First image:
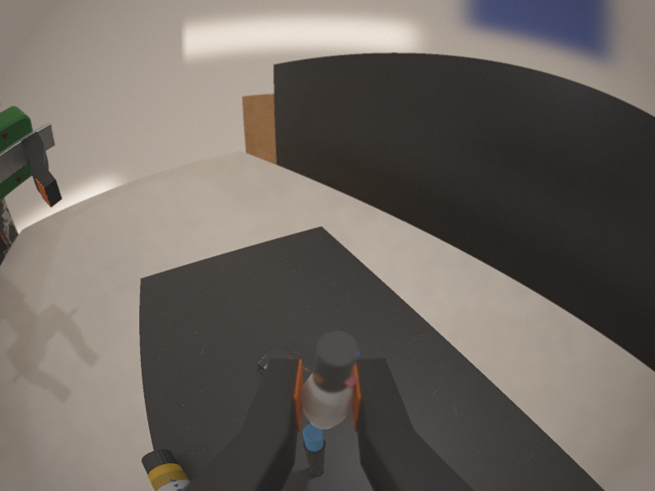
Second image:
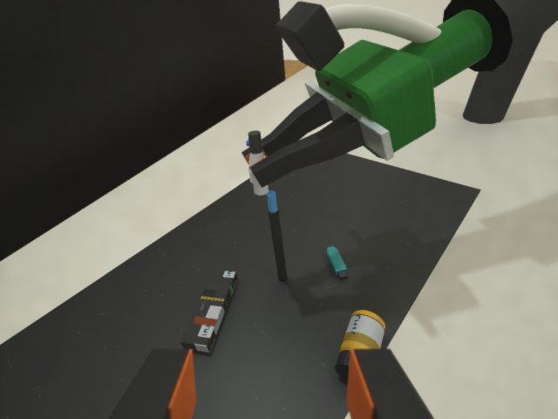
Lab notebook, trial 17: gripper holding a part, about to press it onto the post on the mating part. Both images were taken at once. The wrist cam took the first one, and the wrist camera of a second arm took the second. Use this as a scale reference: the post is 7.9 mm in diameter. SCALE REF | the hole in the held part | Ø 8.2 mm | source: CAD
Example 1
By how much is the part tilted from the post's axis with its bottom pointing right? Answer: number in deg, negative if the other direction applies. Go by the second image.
-2
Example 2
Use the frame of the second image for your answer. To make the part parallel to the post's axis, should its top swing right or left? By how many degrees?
Left, 2°
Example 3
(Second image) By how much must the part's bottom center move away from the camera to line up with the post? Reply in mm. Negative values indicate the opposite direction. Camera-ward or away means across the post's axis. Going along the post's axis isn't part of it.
-2
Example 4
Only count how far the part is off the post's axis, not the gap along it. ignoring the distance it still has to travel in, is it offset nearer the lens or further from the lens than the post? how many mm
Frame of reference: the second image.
further from the lens, 2 mm
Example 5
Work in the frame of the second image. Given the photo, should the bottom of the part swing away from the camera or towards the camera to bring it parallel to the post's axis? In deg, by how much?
Away, 3°
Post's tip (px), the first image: (313, 432)
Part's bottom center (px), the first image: (323, 415)
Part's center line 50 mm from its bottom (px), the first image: (336, 353)
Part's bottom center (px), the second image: (261, 191)
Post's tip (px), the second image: (270, 192)
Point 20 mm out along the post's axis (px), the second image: (267, 172)
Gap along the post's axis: 1 mm
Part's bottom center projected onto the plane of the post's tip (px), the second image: (261, 192)
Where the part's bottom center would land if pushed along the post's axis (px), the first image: (323, 415)
